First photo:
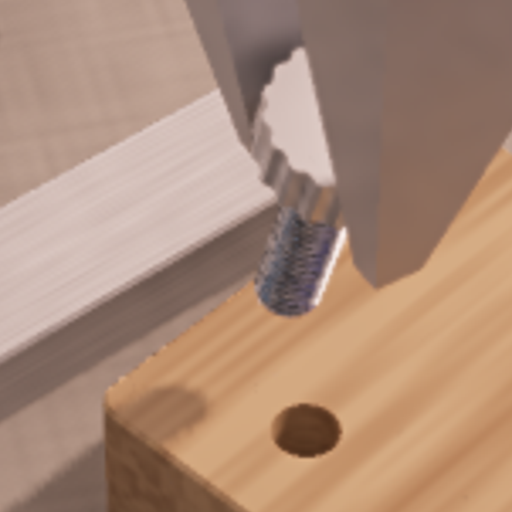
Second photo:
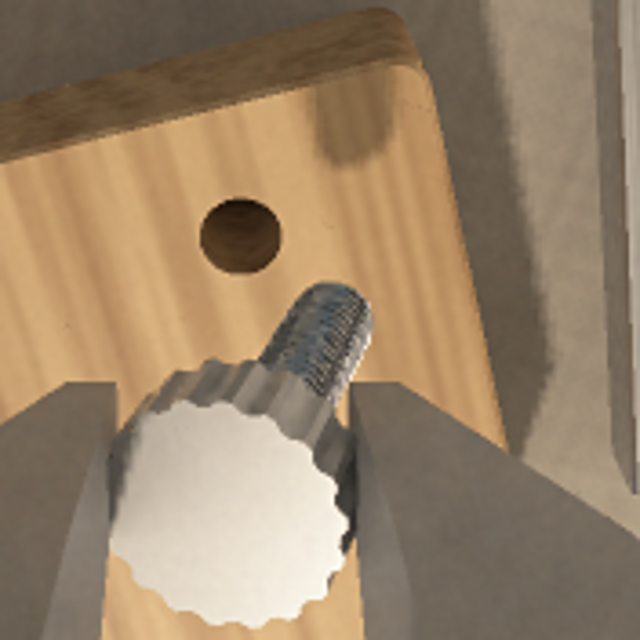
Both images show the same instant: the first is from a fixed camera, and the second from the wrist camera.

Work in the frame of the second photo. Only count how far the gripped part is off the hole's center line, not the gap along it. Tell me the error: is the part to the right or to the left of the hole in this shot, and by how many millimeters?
To the right, 8.4 millimeters
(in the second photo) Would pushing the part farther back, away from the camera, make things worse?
Yes
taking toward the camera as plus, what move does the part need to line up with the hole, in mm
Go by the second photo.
+3.2 mm
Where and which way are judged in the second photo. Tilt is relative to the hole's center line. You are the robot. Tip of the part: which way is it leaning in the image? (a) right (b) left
a
